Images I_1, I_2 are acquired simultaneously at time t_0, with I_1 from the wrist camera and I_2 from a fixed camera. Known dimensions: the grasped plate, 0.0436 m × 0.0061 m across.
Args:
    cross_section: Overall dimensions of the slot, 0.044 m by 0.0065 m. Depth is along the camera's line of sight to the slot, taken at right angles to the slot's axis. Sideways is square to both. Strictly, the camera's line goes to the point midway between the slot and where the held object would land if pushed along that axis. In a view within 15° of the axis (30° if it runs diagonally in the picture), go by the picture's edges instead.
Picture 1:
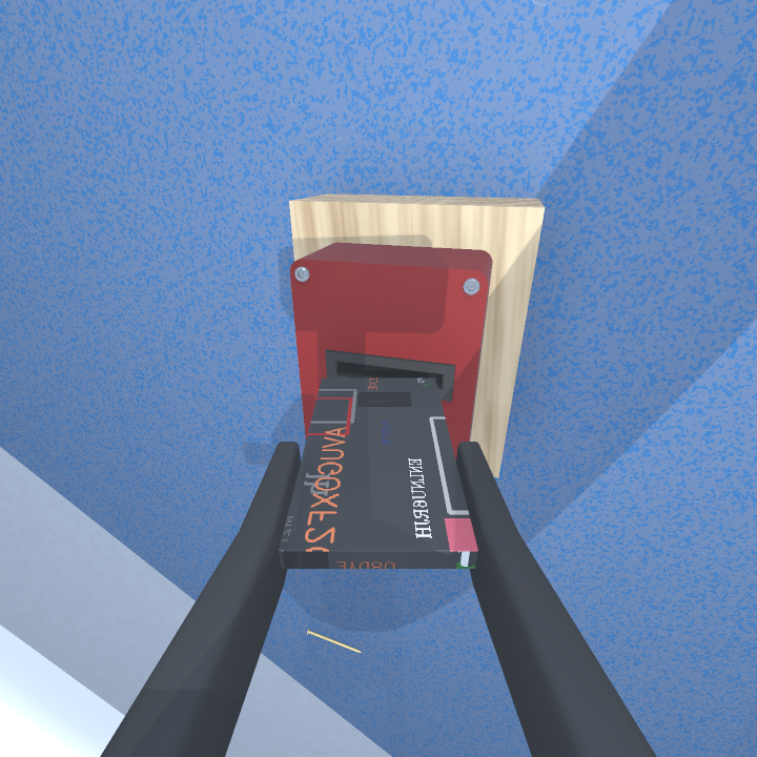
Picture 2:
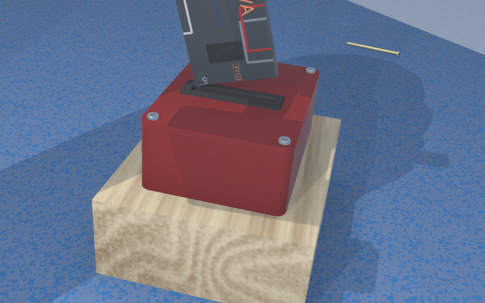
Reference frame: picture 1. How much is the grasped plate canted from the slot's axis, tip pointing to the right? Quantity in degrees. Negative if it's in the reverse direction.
-14.5

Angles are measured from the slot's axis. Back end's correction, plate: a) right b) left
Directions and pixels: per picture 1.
b
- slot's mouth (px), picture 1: x=387, y=375
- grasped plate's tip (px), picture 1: x=378, y=384
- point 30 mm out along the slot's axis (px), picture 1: x=365, y=414
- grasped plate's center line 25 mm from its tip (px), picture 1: x=378, y=420
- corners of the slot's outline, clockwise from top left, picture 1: x=336, y=362, x=442, y=375, x=441, y=390, x=336, y=376
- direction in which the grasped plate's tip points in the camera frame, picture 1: [0.00, -0.47, 0.88]
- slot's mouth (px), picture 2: x=232, y=93
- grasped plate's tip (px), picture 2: x=236, y=79
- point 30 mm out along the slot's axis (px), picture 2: x=237, y=38
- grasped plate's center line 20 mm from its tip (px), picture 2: x=229, y=42
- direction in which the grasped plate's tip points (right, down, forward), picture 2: [0.18, 0.88, 0.43]
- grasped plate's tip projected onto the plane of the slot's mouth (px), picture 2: x=235, y=94
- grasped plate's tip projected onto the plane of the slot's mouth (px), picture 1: x=383, y=375
